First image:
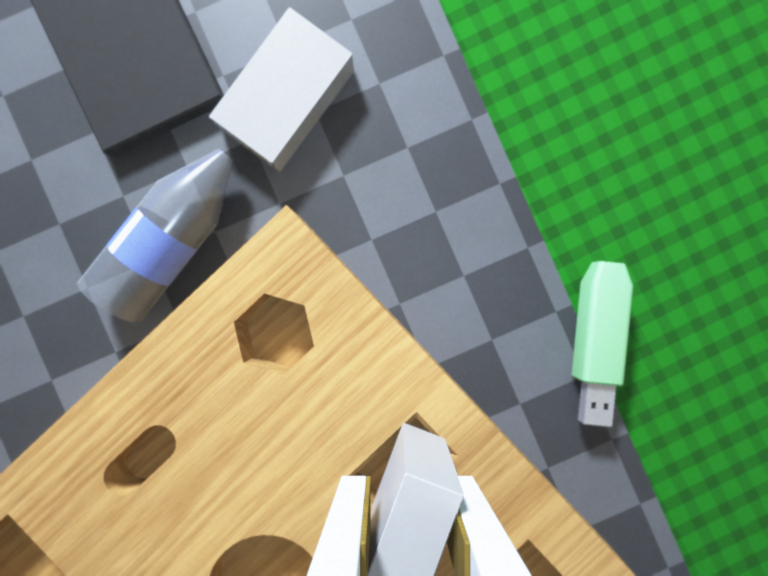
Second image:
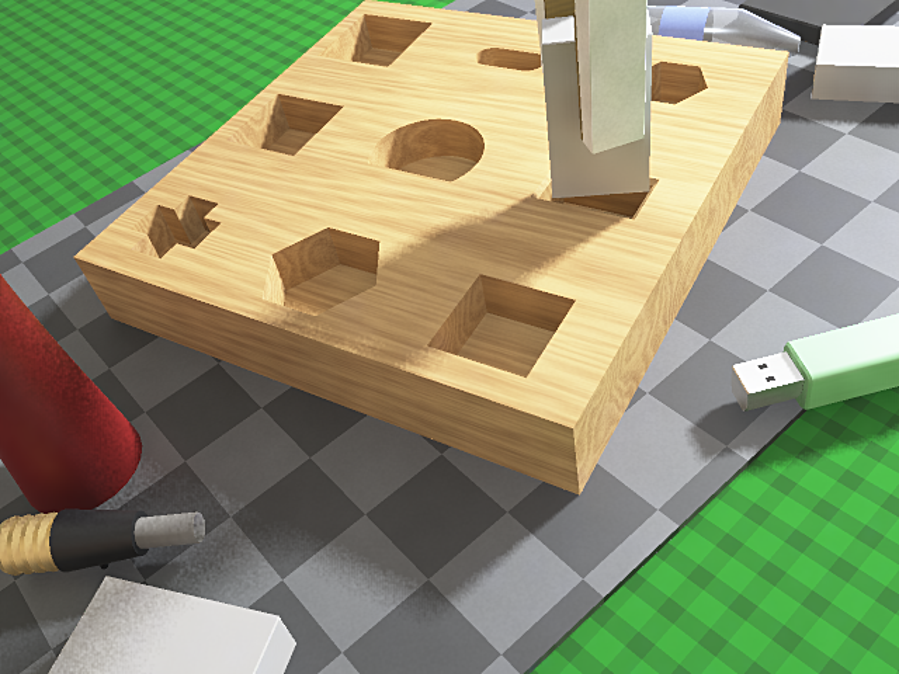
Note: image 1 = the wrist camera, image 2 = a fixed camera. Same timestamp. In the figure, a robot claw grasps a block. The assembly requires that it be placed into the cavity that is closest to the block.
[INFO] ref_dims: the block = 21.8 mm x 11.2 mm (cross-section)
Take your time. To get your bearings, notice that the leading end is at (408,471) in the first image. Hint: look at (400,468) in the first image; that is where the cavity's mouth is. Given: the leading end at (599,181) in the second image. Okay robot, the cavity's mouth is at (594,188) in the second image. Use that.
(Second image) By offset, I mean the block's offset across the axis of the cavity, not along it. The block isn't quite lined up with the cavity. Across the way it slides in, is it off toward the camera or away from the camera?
toward

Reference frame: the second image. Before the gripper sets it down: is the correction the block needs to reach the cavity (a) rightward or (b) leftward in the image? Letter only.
b

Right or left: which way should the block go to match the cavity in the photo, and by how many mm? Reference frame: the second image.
Left, 1.1 mm

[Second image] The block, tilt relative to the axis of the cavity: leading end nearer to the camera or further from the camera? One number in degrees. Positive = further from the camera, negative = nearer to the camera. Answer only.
-2

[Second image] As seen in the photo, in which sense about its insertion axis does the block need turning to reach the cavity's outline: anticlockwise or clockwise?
clockwise

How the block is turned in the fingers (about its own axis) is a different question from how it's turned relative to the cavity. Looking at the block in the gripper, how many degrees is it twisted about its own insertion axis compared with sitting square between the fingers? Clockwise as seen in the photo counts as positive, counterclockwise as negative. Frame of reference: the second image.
21°

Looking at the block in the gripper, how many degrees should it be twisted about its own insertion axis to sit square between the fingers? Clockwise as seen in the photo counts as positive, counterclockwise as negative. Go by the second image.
-21°

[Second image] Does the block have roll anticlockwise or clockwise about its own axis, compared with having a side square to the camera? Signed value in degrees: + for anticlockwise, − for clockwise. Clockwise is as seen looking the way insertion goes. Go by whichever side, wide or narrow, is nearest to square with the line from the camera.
2
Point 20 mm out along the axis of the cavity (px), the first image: (403,500)
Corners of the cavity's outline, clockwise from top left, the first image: (349,481), (416,418), (451,455), (384,518)
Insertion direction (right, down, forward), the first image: [0.00, 0.00, 1.00]
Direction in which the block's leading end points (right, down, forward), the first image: [0.03, 0.03, 1.00]
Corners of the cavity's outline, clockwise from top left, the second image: (560,163), (652,181), (631,215), (537,194)
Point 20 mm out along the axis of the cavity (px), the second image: (590,115)
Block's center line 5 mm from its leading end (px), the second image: (598,163)
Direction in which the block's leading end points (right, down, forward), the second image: [0.14, 0.70, 0.70]
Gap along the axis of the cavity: 0.32 cm
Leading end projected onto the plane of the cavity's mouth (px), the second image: (599,192)
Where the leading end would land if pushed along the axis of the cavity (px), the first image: (408,466)

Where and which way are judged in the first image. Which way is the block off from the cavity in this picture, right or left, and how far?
Right, 2.1 mm
